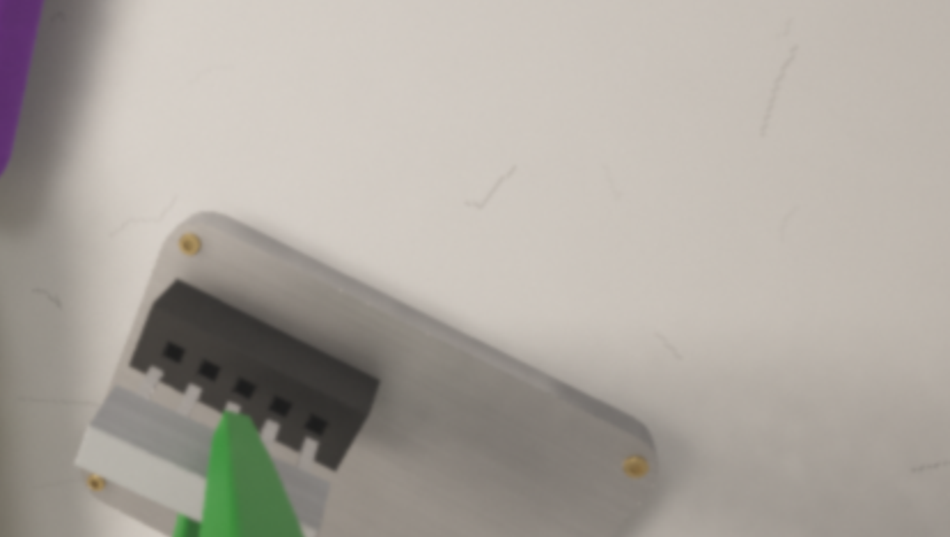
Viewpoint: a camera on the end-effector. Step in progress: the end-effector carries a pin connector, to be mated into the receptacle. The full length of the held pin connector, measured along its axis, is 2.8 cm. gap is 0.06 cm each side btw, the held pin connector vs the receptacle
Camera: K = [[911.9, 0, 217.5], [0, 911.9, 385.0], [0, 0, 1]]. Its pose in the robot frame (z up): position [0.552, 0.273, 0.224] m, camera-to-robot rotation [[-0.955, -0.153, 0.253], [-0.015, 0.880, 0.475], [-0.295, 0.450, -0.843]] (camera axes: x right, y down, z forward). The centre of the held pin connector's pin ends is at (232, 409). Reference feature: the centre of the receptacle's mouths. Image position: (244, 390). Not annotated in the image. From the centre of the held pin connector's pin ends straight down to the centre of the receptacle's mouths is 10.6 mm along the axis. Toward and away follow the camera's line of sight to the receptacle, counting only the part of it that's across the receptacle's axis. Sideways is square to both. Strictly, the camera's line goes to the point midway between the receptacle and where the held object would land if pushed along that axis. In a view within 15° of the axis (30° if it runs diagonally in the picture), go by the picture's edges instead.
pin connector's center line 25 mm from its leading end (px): (198, 488)
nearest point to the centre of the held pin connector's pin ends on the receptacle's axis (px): (229, 415)
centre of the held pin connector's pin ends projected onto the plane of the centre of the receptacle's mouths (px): (247, 383)
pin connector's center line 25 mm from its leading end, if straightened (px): (189, 480)
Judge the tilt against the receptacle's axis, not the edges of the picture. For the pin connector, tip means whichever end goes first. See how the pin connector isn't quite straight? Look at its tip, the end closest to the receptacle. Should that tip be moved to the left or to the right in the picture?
Right
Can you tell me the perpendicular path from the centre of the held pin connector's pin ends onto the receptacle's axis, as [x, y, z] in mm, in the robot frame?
[0.6, 1.5, 0.0]
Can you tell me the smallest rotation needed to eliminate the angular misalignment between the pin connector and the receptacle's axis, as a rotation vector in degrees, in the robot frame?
[3, 4, 0]
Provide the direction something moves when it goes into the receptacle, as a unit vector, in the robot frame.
[0.00, 0.00, -1.00]
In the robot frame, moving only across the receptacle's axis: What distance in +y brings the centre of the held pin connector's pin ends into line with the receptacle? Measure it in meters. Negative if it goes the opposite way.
0.002
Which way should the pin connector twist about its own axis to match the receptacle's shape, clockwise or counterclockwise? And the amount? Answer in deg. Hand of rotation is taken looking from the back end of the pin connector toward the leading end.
0.0 degrees
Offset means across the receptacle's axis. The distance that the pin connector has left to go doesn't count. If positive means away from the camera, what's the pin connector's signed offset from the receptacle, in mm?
-2 mm
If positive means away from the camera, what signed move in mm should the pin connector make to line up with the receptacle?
+2 mm
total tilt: 4.7 degrees
